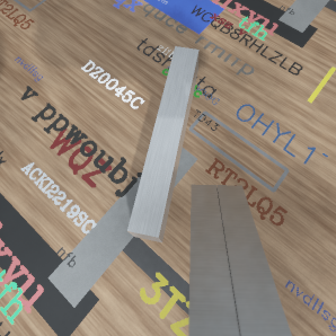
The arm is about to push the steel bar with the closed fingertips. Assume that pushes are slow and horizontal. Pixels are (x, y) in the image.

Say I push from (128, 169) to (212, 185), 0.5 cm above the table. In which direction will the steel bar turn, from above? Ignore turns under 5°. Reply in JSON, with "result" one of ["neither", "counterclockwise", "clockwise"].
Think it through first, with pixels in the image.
In the image, it goes mostly right.
The center of mass is at (169, 135). Projected to the push's height, it's at (170, 140).
The push's line passes below the center of mass.
Pushing right, below the center of mass, turns it counterclockwise.
Answer: {"result": "counterclockwise"}
